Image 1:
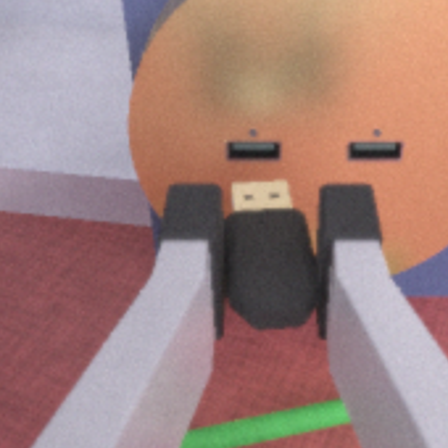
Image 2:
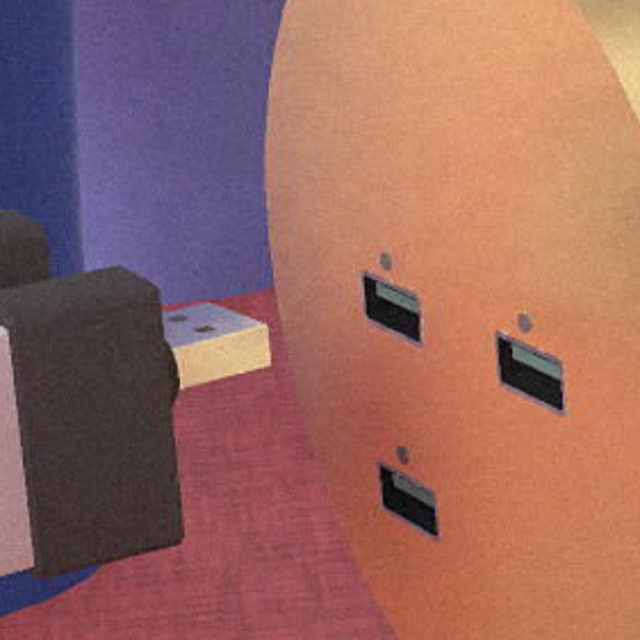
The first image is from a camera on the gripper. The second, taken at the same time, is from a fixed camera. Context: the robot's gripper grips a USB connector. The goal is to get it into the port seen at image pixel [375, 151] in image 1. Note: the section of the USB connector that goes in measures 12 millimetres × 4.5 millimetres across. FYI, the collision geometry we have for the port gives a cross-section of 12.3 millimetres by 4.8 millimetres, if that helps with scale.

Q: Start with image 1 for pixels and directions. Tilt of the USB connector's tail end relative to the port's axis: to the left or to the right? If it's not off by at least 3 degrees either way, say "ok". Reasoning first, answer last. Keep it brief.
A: Tip at (259, 189)
30 mm back along its center line: (273, 281)
If it were straight, that would be at (257, 282)
The difference has a component of 15.6 px to the right
At about 5.38 px/mm, that's 15.6 / 5.38 = 2.9 mm
Its tail end leans asin(2.9 / 30) = 6° that way, so its tip points to the left
So: right

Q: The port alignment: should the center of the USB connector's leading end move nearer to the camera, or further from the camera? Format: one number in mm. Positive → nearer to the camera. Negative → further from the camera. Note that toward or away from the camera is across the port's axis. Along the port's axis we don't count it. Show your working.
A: Image 1: tip at (259, 189), port at (375, 151)
Image 2: tip at (240, 333), port at (530, 373)
Let g be the gap along the axis, d the offset away from image 1's camera, and s the offset to the right in image 1
s ≈ -27.0 mm
In image 1 it looks 2.5 mm out along the axis: 0.54 g + 0.83 d + 0.12 s = 2.5
In image 2 it looks 27.9 mm out along the axis: 0.89 g + 0.1 d - 0.45 s = 27.9
Solving: g = 18.3 mm, d = -5.0 mm
So: -5.0
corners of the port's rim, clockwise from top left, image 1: (349, 142), (401, 142), (399, 159), (348, 159)
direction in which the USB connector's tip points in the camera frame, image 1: [-0.10, -0.63, 0.77]
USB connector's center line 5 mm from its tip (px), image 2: (199, 343)
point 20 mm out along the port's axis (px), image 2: (349, 416)
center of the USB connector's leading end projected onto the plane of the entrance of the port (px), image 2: (398, 297)
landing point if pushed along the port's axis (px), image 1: (260, 145)

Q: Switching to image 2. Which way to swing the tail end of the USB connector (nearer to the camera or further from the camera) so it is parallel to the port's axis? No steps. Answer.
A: further

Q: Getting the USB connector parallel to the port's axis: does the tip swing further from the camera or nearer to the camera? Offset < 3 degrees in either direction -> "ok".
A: nearer

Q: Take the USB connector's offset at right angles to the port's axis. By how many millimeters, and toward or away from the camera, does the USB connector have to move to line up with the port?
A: 25.3 mm toward the camera.

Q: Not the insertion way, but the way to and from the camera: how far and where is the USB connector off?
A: 25.3 mm too far from the camera
